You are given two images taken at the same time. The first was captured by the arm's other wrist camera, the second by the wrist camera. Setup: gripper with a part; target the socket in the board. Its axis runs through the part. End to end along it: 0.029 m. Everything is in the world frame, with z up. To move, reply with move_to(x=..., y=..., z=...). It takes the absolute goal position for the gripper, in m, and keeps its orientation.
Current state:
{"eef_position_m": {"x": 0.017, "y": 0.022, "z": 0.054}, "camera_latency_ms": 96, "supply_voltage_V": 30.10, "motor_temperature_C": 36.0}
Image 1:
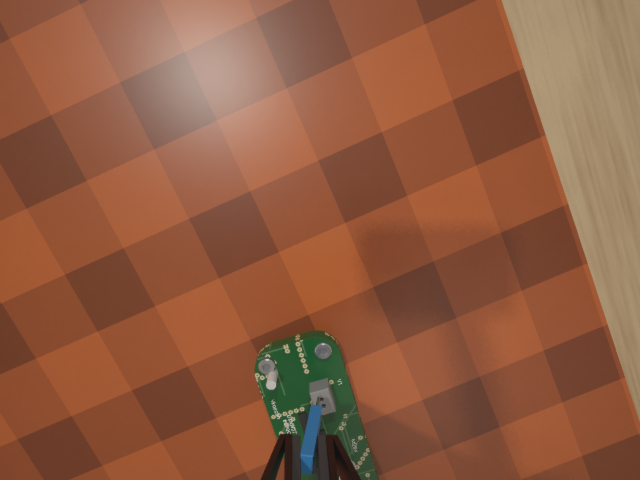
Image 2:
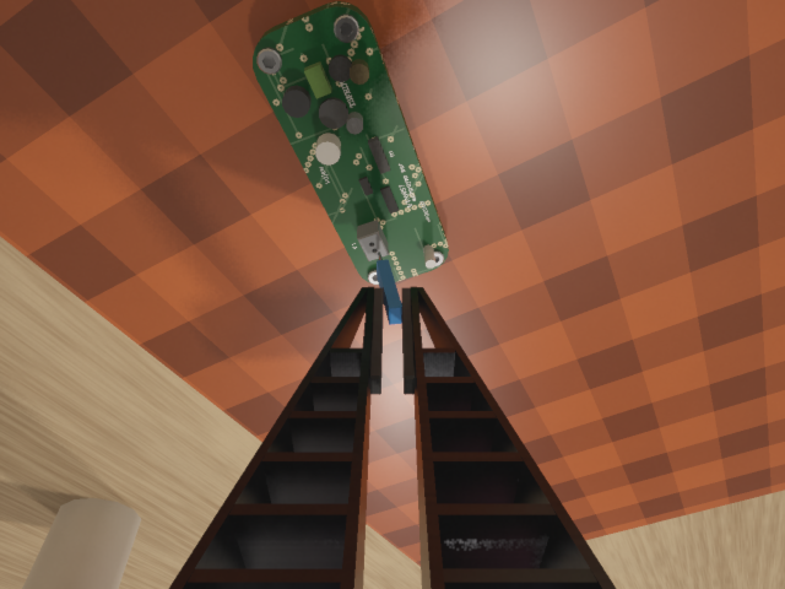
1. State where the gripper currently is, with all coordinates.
{"x": 0.017, "y": 0.022, "z": 0.054}
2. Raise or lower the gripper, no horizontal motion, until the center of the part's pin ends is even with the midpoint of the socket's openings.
move_to(x=0.017, y=0.022, z=0.052)
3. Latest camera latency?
96 ms
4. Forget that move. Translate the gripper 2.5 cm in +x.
move_to(x=0.042, y=0.022, z=0.054)
